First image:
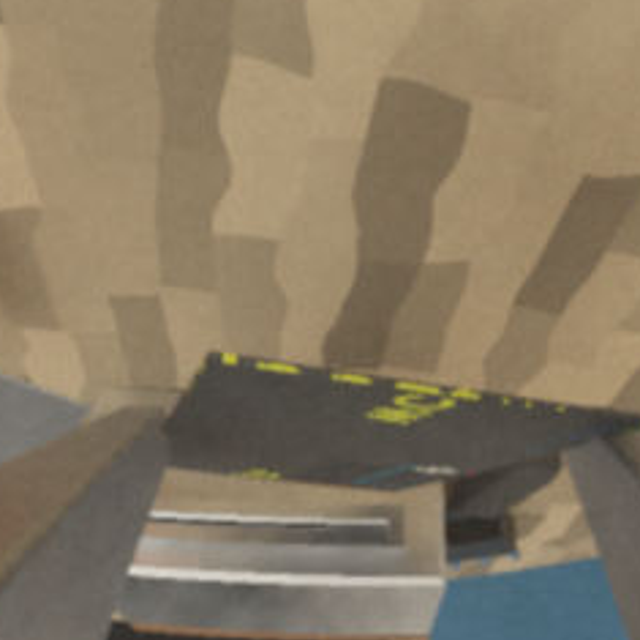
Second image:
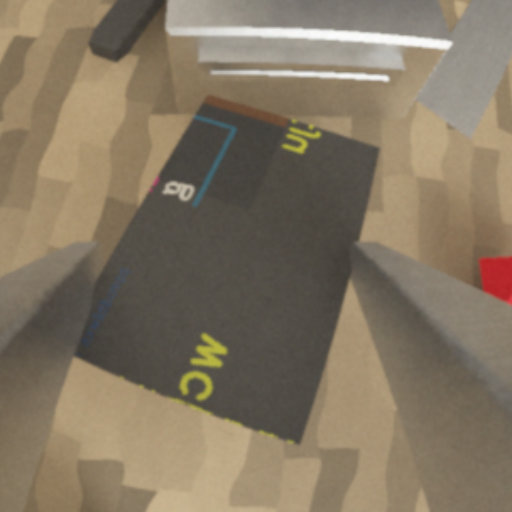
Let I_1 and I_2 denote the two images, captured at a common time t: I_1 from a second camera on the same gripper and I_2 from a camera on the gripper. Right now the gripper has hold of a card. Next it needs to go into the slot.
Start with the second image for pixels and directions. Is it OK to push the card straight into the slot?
Not yet. Swing the card's tail end 17° right and 21° away from the camera, pivoting on its tip. Move the card 4.2 mm right and 3.8 mm toward the camera. Then guide it straight in.
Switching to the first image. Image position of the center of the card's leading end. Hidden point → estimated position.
[271, 478]
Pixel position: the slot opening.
[261, 522]
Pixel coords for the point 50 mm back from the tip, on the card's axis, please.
[352, 444]
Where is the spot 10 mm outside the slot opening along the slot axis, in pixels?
[255, 505]
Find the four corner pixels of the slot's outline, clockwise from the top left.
[147, 514], [380, 522], [380, 528], [147, 519]
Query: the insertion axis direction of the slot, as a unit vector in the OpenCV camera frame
[0.00, 0.56, 0.83]
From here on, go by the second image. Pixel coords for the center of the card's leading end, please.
[292, 120]
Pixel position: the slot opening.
[303, 73]
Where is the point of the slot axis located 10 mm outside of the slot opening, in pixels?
[305, 100]
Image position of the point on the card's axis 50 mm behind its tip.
[235, 258]
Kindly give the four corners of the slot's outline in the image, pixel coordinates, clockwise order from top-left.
[216, 70], [385, 76], [384, 78], [216, 72]
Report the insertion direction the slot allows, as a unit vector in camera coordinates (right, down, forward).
[0.00, -0.94, 0.34]
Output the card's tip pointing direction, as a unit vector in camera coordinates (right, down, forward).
[0.35, -0.75, 0.57]
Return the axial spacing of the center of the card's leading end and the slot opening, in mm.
14.0 mm
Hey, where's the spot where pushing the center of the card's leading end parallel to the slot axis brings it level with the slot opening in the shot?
[289, 81]
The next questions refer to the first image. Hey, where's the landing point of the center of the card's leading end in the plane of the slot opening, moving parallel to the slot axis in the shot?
[278, 503]
